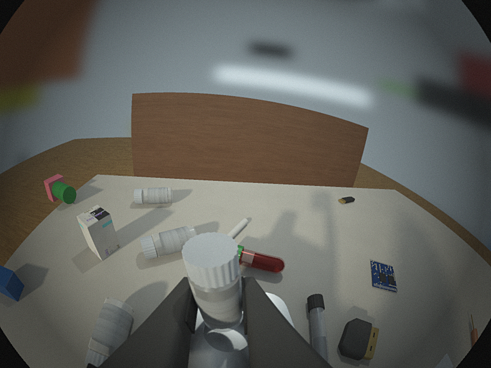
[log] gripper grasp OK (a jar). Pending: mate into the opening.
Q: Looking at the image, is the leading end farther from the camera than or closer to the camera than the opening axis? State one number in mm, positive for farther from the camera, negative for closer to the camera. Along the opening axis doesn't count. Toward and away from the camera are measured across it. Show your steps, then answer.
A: Leading end at (223, 316), opening at (228, 330)
Gap along the axis ≈ 9.2 mm
Pushed straight in, it lands at (222, 321)
Its miss has a component of 7.5 px farther from the camera
Scale that way ≈ 1.32 px/mm
Offset = 7.5 / 1.32 = 5.7 mm
So: 5.7
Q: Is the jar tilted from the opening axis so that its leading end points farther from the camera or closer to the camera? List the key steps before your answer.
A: If it were straight, the jar would be seen about 23° from end-on
It's seen about 28° from end-on
Its top leans 28 - 23 = 5° farther from the camera, so its leading end points closer to the camera
So: closer
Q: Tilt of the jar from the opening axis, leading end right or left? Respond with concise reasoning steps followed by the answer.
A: Leading end at (223, 316)
50 mm back along its center line: (212, 262)
If it were straight, that would be at (228, 270)
The difference has a component of 18.0 px left
At about 2.43 px/mm, that's 18.0 / 2.43 = 7.4 mm
Its top leans asin(7.4 / 50) = 9° that way, so its leading end points right
So: right
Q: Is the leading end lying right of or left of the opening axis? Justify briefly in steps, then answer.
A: Leading end at (223, 316), opening at (228, 330)
Gap along the axis ≈ 9.2 mm
Pushed straight in, it lands at (222, 321)
Its miss has a component of 6.9 px left
Scale that way ≈ 1.59 px/mm
Offset = 6.9 / 1.59 = 4.3 mm
So: left
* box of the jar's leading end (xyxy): [206, 304, 239, 330]
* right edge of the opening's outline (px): (253, 332)
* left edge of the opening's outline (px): (203, 325)
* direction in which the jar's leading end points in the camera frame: [0.02, 0.95, 0.31]
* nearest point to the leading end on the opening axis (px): (229, 325)
